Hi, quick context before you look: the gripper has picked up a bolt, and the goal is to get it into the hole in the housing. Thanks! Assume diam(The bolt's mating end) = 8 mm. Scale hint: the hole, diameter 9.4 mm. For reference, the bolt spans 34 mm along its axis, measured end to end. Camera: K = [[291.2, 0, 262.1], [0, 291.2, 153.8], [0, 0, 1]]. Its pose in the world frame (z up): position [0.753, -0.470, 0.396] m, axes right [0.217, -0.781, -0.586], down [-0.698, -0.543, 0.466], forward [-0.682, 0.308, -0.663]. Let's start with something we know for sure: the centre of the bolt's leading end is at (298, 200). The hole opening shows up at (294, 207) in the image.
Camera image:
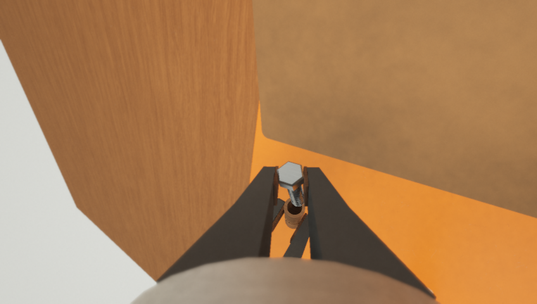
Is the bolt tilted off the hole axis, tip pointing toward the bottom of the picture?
yes
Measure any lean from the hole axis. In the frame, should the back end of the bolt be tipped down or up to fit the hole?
down
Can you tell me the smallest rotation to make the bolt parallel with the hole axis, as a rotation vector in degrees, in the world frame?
[5, -2, -10]
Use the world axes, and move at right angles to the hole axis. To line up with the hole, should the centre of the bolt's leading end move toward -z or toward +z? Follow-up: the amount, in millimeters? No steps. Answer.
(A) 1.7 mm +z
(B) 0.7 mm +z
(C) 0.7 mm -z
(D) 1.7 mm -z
A
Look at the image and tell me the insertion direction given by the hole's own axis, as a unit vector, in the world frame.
[-0.88, 0.00, -0.47]
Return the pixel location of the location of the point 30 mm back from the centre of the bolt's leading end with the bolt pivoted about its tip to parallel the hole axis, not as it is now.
(299, 185)
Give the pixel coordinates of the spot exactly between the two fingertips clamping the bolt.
(290, 175)
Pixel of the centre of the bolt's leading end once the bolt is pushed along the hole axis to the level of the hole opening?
(297, 205)
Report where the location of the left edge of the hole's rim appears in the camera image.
(287, 207)
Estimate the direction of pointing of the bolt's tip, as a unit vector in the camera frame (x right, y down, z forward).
[0.22, 0.52, 0.82]
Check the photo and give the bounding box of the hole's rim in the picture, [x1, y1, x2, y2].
[287, 199, 302, 214]
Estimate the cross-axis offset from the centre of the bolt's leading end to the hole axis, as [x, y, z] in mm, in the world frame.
[-0.9, 1.0, 1.7]
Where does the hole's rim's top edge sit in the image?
(294, 199)
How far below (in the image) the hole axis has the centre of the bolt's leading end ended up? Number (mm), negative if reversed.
-0.9
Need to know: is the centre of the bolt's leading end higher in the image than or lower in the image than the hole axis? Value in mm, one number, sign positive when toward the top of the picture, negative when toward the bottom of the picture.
0.9
